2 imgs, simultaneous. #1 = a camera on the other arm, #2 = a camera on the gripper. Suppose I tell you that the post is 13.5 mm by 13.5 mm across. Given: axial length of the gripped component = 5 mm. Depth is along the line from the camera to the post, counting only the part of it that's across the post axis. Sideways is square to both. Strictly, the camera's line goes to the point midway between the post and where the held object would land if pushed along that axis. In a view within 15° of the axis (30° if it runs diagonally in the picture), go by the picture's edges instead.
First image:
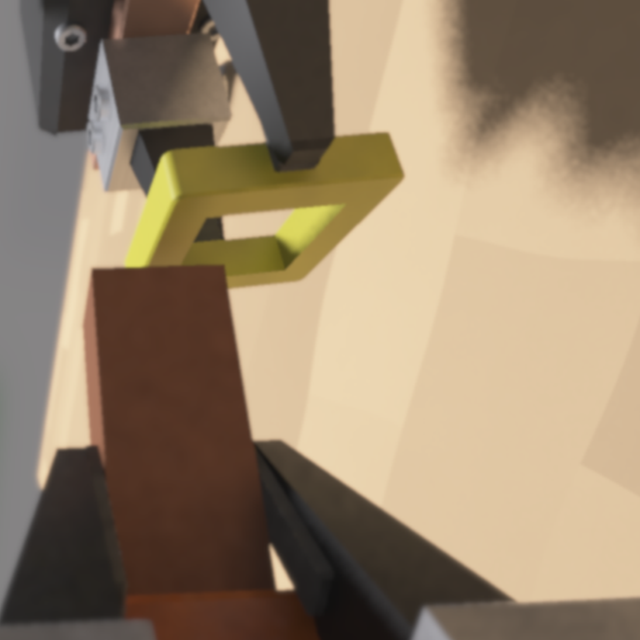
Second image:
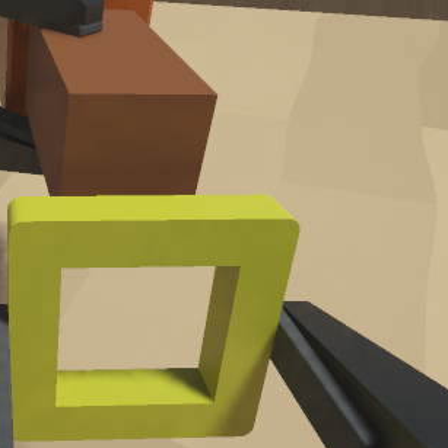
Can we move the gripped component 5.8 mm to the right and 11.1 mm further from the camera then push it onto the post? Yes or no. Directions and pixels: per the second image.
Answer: No. That move goes the wrong way. Tilt the gripped component's tail end 7° further from the camera, pivoting on its leading end. Move the gripped component 5.8 mm to the right and 11.1 mm nearer to the camera. Then guide it straight on.
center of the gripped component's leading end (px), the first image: (250, 247)
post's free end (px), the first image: (147, 297)
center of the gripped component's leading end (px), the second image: (131, 307)
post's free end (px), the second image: (133, 162)
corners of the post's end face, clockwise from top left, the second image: (69, 93), (218, 94), (189, 222), (57, 224)
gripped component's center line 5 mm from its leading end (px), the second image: (142, 338)
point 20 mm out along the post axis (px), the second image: (207, 295)
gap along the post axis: 6.1 mm
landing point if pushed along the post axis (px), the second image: (117, 269)
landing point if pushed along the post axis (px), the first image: (258, 294)
